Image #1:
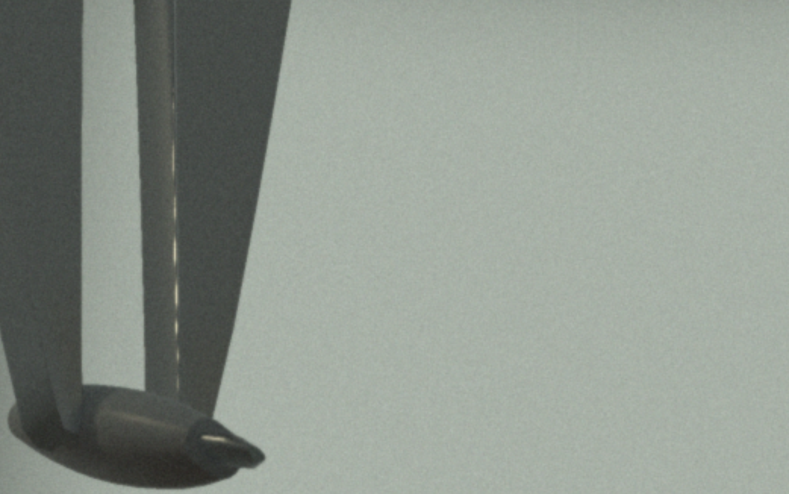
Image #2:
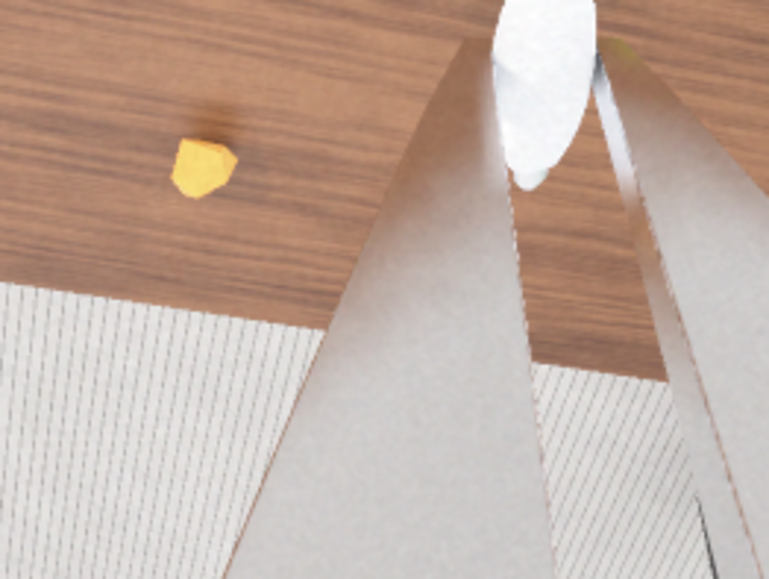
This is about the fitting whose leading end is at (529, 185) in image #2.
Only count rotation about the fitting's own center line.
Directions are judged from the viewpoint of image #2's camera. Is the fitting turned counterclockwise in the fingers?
yes
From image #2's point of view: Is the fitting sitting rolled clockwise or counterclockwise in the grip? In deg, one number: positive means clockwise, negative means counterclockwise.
-17
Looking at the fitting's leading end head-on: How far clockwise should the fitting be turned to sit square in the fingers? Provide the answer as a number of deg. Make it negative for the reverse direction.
-17
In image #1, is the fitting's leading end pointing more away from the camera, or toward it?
toward
